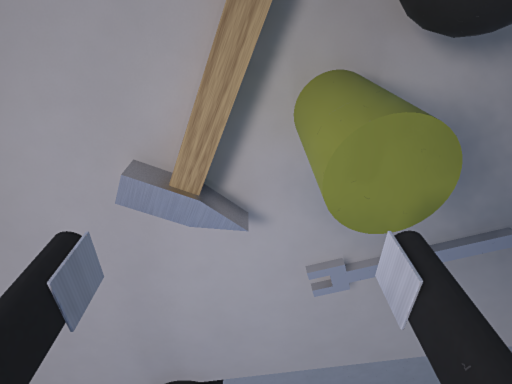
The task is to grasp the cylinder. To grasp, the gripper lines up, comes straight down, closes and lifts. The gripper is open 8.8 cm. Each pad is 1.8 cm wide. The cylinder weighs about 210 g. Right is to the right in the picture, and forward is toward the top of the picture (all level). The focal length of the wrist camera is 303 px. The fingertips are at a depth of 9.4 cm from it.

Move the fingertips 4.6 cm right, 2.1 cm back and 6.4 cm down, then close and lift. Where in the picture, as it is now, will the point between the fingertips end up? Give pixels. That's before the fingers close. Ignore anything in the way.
[331, 200]

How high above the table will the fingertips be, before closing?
7.1 cm

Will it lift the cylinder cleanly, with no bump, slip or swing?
No.

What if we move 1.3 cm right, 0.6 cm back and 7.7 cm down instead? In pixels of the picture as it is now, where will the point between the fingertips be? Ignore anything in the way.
[268, 165]

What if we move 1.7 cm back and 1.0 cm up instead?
[240, 317]

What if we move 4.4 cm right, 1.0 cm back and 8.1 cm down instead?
[323, 167]

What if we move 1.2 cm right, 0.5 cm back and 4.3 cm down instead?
[271, 196]

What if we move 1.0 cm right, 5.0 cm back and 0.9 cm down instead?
[268, 328]

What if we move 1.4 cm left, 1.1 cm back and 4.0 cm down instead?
[212, 211]

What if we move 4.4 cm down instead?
[243, 185]
